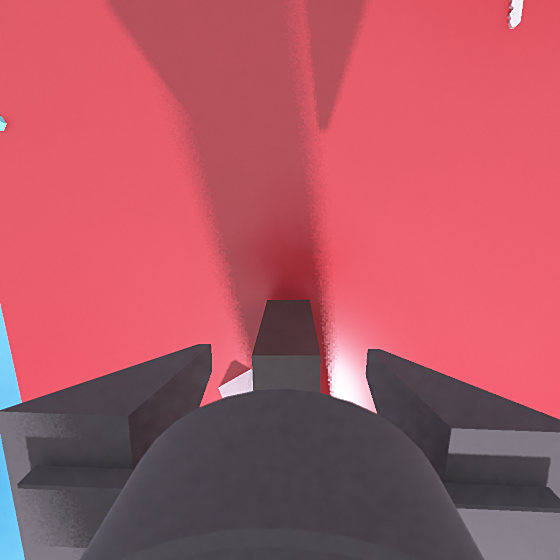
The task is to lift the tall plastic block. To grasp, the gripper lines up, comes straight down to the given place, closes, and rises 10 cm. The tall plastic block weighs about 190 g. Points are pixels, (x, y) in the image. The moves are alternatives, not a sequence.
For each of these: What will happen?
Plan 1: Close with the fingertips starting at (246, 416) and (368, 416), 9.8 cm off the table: It's held firmly, and lifts cleanly.
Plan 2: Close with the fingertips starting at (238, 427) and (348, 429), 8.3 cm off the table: It's held firmly, and lifts cleanly.
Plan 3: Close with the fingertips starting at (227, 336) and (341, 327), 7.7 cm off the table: It's held firmly, and lifts cleanly.
